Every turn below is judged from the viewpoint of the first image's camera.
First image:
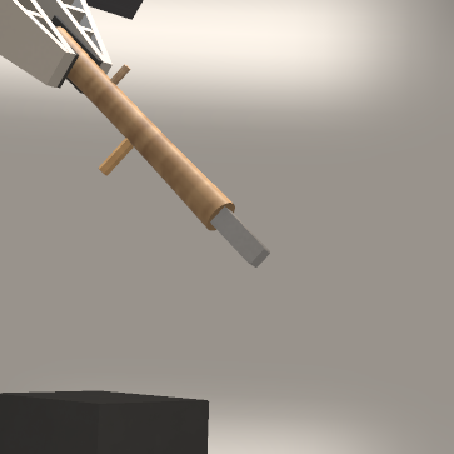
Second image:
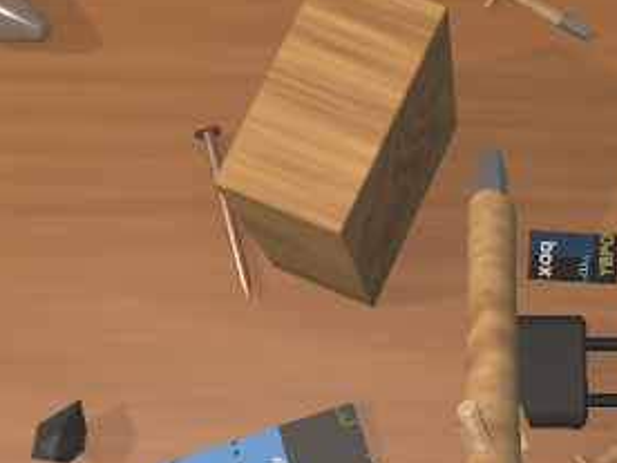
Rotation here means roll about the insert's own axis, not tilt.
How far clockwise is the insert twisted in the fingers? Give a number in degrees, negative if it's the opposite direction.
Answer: 17
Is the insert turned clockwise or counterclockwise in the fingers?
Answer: clockwise
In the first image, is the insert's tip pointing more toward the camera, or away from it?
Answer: toward
